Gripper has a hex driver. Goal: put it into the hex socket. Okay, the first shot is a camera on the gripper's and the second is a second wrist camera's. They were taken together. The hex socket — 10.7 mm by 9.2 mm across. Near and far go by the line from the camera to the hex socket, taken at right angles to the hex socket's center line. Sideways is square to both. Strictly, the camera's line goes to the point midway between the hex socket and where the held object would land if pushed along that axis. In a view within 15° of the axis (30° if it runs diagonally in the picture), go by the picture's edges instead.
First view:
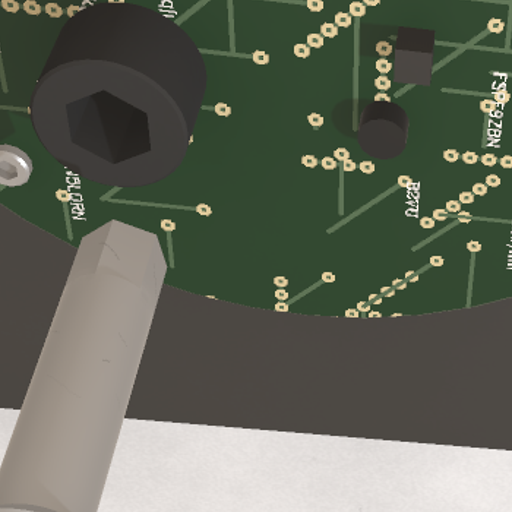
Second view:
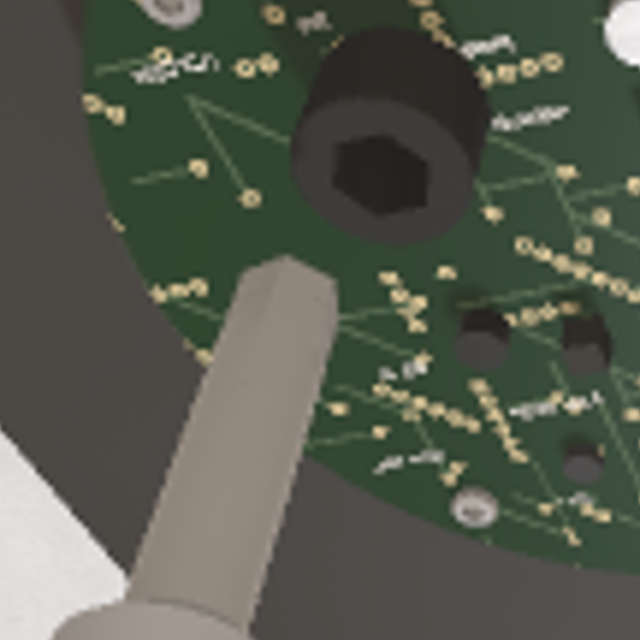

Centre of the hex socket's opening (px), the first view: (108, 127)
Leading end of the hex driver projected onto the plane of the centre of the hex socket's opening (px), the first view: (146, 189)
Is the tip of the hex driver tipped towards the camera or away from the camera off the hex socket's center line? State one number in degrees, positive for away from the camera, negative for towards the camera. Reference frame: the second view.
0
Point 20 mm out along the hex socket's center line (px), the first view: (67, 236)
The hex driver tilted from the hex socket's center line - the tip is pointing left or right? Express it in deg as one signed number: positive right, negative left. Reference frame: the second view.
0
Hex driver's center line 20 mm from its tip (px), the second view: (245, 435)
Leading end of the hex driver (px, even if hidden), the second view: (293, 291)
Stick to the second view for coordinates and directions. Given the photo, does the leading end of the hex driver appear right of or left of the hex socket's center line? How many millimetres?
4.5 mm left
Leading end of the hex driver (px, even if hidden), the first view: (126, 249)
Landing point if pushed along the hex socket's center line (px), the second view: (317, 219)
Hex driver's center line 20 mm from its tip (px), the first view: (87, 369)
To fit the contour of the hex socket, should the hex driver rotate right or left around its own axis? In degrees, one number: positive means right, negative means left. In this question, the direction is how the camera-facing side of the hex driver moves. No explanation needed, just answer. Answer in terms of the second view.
10
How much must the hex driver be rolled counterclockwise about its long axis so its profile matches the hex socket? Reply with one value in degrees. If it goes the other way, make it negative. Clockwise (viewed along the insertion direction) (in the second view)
-10
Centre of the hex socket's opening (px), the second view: (381, 175)
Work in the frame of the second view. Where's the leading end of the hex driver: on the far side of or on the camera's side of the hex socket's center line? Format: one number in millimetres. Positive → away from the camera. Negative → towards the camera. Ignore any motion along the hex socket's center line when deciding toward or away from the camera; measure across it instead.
8.2
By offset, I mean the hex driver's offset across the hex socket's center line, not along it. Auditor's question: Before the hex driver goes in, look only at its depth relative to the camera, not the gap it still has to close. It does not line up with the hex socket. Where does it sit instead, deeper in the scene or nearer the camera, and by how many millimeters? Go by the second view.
Deeper in the scene, 8.2 mm
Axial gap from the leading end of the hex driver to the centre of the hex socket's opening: 11.4 mm
